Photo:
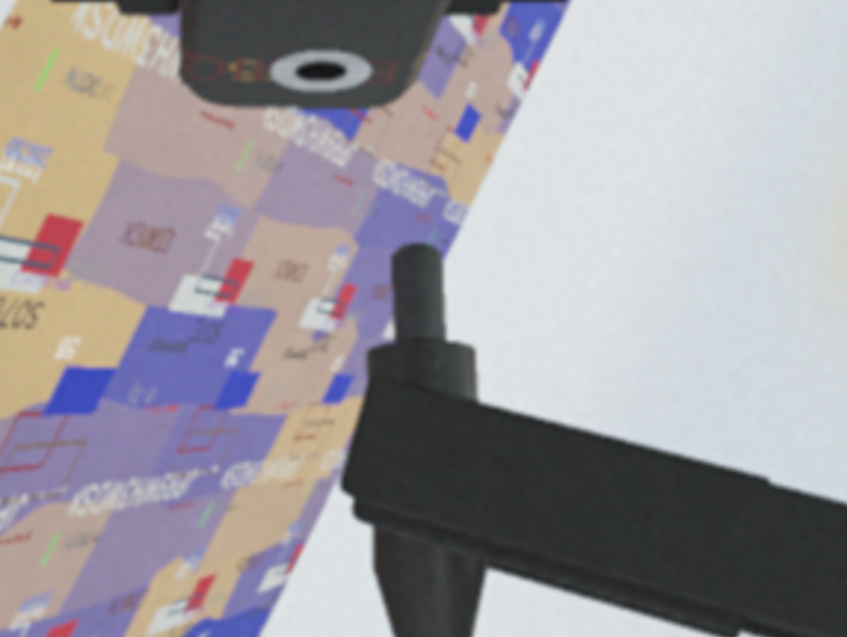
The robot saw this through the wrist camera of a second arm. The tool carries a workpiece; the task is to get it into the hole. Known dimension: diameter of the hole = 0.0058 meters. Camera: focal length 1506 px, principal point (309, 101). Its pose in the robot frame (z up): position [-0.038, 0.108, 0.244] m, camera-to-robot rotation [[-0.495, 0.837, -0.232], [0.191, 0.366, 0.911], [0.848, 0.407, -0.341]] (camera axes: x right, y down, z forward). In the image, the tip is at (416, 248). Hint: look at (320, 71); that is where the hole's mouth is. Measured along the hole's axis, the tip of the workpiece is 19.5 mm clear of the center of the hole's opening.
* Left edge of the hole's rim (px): (294, 72)
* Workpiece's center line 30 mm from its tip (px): (429, 544)
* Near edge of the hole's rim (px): (319, 60)
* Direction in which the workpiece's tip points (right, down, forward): [-0.02, -0.93, 0.38]
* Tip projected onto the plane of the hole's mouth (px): (408, 77)
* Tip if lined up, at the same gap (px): (324, 244)

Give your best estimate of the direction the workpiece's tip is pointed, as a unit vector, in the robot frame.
[-0.86, 0.00, -0.52]

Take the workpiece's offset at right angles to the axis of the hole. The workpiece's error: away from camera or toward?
Away from the camera.

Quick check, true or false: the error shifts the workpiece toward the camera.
False

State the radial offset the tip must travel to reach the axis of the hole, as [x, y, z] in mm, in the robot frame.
[4.7, -3.8, -7.8]

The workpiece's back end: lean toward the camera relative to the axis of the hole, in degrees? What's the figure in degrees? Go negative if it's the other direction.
0
